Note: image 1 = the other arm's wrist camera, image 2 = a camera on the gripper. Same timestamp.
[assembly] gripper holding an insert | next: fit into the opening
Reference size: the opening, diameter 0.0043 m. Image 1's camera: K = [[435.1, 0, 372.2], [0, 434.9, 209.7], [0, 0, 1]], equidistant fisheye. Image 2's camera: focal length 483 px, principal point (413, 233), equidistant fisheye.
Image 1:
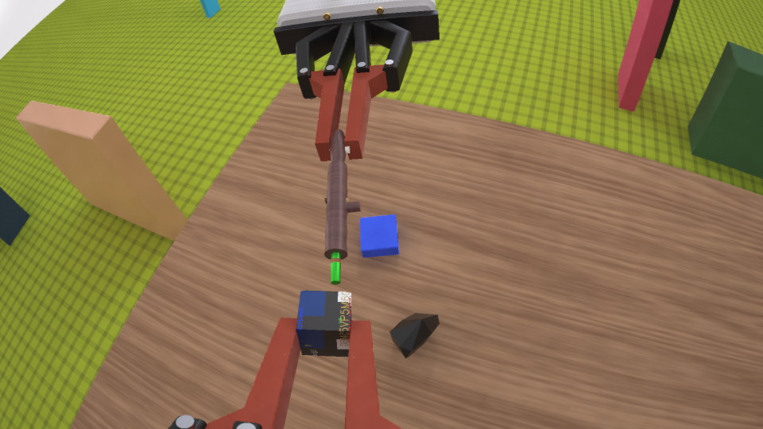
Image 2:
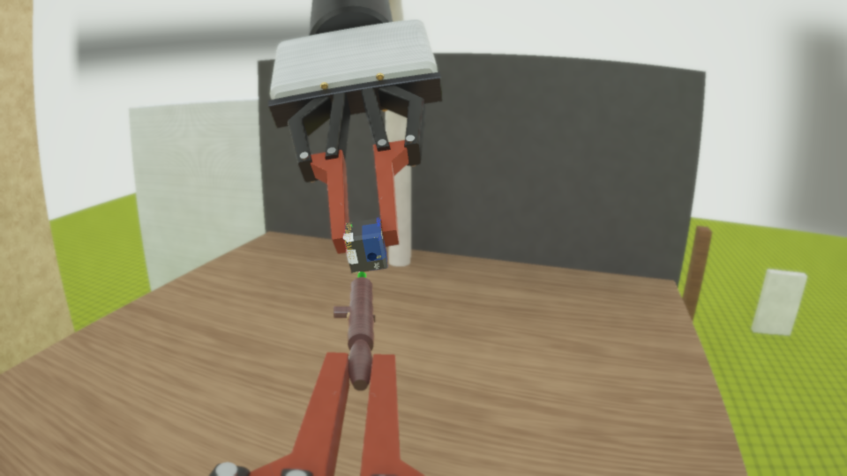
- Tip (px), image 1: (335, 282)
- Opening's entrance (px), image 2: (372, 257)
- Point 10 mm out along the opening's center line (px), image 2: (372, 268)
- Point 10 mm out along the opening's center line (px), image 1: (322, 283)
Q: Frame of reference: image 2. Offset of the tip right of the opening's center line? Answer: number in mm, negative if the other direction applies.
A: -4
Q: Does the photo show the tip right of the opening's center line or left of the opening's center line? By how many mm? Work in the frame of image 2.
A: Left, 4 mm
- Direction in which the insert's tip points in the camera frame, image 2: [-0.09, -0.31, 0.95]
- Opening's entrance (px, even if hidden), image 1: (320, 305)
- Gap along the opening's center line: 12 mm
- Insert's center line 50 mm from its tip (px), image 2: (360, 333)
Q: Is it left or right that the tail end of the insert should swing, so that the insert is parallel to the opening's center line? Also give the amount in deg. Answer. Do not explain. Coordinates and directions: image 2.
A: 0 degrees
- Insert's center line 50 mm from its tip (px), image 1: (337, 179)
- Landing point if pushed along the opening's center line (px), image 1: (333, 308)
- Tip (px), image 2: (361, 275)
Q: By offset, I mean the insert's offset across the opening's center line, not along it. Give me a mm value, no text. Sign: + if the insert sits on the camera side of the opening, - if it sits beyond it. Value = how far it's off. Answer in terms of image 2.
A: -3
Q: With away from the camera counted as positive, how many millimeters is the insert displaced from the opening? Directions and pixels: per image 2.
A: 3 mm
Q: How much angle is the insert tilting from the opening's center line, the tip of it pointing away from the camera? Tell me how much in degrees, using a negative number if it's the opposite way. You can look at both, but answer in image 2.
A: 10
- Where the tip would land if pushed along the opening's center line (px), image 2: (362, 261)
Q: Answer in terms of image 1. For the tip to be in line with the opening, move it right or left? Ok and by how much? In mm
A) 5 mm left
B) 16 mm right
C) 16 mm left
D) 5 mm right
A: A
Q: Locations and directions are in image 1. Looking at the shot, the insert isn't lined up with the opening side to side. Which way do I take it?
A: Left
